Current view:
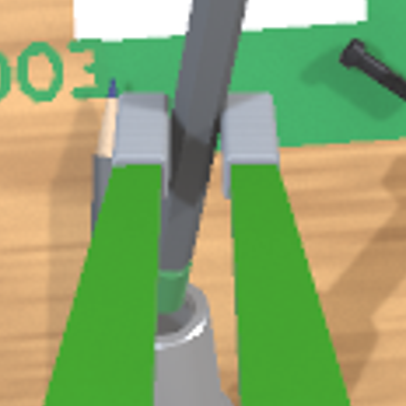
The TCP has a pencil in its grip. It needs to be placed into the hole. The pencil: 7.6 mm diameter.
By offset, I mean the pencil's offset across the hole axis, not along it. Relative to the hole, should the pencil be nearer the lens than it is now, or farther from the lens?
Farther
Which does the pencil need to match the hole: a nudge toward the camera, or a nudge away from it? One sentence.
It needs a nudge away from the camera.
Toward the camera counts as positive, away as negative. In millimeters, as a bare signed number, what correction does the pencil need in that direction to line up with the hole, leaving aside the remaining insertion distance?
-1.6
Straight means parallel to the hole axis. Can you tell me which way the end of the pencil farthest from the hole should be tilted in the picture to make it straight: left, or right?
Left
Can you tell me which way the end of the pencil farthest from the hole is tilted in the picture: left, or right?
Right
